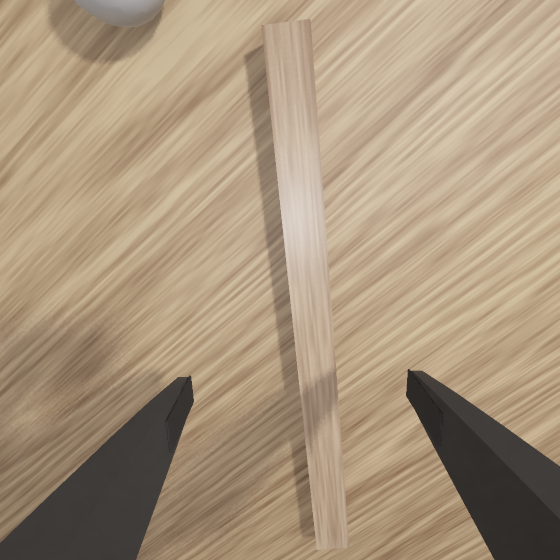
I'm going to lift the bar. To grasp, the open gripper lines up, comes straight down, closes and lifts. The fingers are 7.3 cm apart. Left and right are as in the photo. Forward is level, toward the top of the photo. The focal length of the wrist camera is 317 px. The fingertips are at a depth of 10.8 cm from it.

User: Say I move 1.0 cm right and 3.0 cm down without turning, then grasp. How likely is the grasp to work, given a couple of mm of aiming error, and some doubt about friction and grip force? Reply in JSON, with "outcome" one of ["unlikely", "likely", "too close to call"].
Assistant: {"outcome": "unlikely"}

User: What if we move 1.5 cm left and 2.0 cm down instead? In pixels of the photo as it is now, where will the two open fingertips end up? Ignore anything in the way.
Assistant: (169, 360) and (351, 355)
